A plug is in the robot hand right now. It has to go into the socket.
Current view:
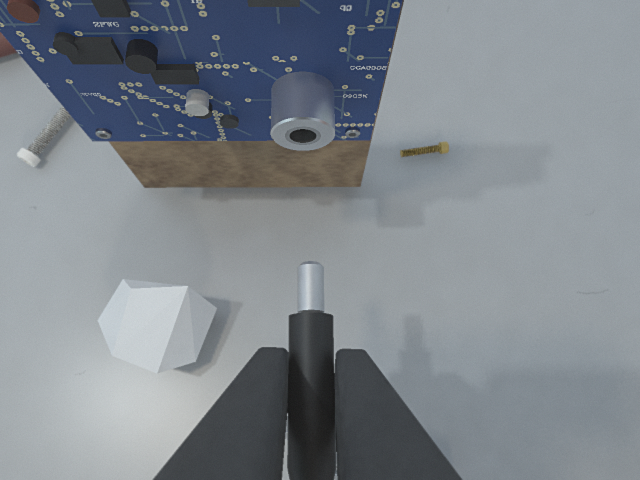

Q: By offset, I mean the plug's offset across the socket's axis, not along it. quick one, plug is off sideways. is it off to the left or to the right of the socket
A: to the right
